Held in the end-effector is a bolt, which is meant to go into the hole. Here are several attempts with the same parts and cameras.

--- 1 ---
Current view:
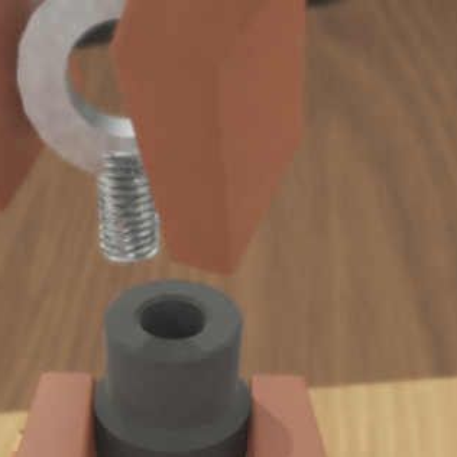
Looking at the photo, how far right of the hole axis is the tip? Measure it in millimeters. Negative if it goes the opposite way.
-4
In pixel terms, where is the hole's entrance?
(173, 316)
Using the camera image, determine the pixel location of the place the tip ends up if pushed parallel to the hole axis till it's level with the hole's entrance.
(130, 308)
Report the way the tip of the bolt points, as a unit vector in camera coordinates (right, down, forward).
[0.00, 0.74, 0.67]
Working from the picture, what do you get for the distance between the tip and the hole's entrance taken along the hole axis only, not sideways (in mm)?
7

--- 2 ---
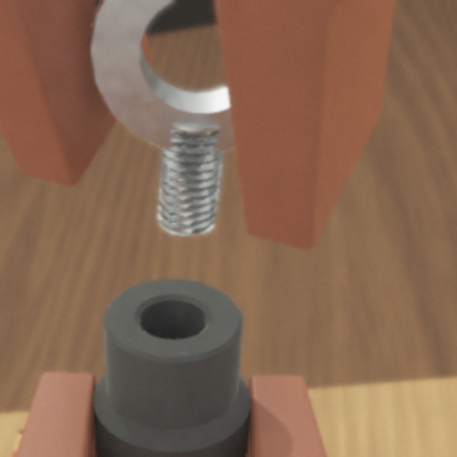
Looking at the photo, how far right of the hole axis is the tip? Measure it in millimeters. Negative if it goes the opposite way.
1
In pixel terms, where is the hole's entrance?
(173, 316)
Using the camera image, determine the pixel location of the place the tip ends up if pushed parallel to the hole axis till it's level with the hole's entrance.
(184, 303)
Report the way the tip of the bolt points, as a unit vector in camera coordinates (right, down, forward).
[-0.05, 0.69, 0.73]
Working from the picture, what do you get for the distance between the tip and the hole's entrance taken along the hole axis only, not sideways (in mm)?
10

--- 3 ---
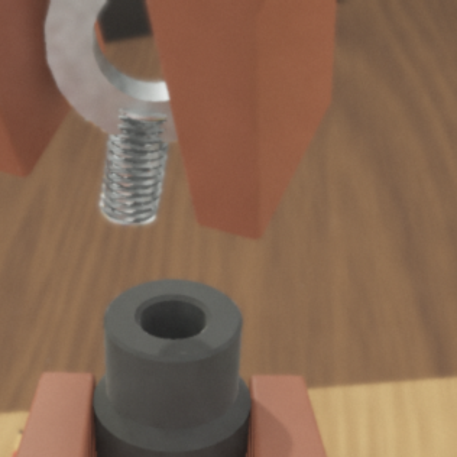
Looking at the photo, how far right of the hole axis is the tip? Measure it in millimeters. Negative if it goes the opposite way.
-5
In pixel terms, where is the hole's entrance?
(173, 316)
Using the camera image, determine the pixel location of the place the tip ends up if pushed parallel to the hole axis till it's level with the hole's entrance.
(129, 296)
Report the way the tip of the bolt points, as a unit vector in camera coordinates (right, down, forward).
[-0.14, 0.71, 0.69]
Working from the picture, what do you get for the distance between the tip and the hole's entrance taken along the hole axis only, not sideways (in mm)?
10

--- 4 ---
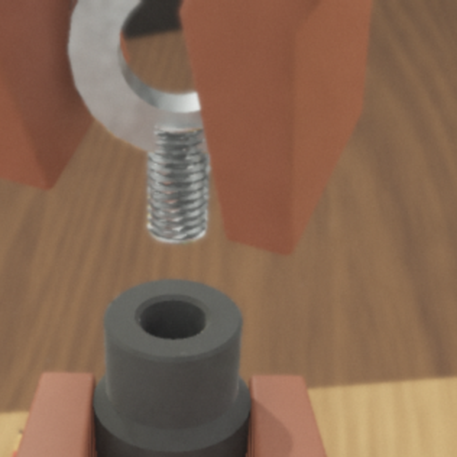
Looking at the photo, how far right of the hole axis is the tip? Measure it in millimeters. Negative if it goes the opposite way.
0
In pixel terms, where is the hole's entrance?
(173, 316)
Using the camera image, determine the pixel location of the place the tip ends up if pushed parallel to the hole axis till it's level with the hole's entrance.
(176, 317)
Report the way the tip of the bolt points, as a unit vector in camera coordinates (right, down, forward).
[0.00, 0.74, 0.67]
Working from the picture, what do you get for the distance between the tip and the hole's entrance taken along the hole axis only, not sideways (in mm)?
11

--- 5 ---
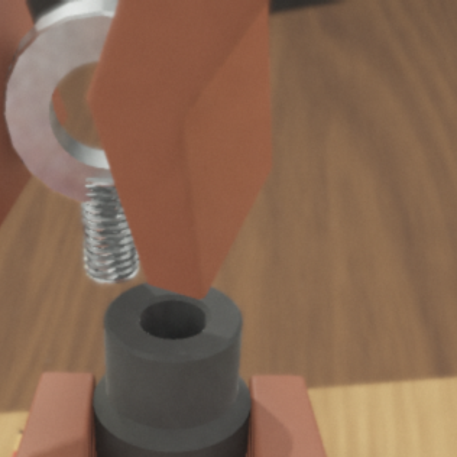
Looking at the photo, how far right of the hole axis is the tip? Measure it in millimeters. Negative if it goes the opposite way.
-6
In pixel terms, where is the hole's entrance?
(173, 316)
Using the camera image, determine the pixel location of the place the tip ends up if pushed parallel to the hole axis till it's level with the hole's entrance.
(112, 283)
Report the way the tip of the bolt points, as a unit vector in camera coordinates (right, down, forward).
[0.00, 0.74, 0.67]
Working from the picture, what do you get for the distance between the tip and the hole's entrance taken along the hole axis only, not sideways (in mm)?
2
